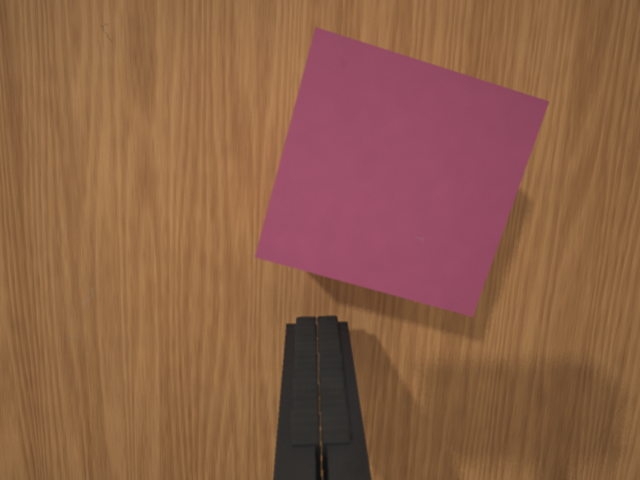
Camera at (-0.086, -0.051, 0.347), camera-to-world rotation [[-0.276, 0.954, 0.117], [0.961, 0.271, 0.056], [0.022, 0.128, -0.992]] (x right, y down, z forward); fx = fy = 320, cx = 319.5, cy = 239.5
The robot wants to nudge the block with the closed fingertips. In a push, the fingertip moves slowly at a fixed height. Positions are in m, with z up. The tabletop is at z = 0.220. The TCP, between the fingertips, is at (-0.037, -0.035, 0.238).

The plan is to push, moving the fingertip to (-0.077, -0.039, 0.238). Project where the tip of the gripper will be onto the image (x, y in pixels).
(337, 232)

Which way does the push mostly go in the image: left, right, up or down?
up

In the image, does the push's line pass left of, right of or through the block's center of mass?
Left of it

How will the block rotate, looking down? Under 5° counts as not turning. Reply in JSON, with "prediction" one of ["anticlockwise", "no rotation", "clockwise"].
{"prediction": "clockwise"}

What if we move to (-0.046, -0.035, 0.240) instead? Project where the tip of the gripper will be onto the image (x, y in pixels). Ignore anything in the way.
(325, 320)

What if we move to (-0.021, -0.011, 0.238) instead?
(367, 399)
